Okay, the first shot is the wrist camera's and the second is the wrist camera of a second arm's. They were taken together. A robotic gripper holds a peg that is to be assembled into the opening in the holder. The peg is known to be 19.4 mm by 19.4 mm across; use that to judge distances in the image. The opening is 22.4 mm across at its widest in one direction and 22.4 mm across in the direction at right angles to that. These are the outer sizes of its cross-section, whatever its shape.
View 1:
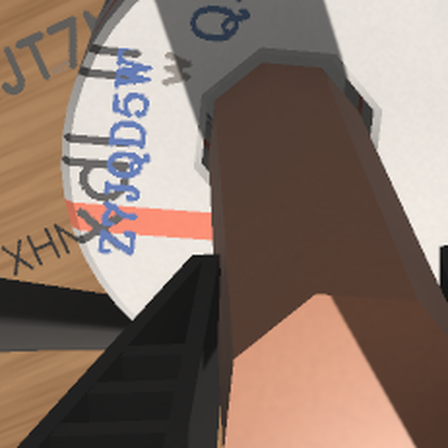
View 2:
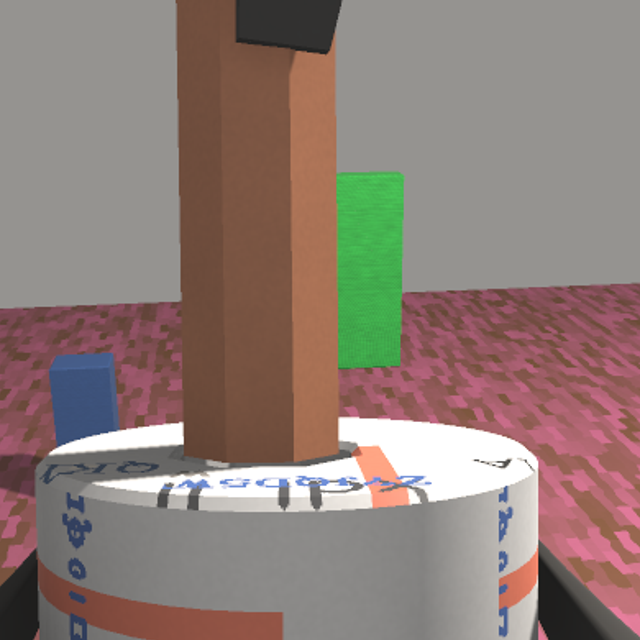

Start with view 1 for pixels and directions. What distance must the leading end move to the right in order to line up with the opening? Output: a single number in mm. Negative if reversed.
0.5
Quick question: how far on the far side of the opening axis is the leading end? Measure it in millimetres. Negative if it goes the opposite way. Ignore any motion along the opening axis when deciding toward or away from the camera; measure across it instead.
-0.7
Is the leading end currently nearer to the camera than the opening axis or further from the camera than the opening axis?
Nearer
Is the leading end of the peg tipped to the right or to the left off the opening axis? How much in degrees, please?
0°
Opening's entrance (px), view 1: (288, 138)
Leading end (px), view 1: (284, 135)
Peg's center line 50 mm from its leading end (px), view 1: (320, 285)
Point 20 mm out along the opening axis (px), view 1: (300, 187)
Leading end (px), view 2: (262, 449)
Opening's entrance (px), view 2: (266, 450)
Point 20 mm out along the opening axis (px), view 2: (264, 296)
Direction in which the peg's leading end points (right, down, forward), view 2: [0.01, 1.00, 0.04]
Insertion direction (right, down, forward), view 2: [0.01, 1.00, 0.05]
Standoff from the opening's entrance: 0.2 mm
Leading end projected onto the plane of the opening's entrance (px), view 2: (262, 450)
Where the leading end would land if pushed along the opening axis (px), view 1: (284, 135)
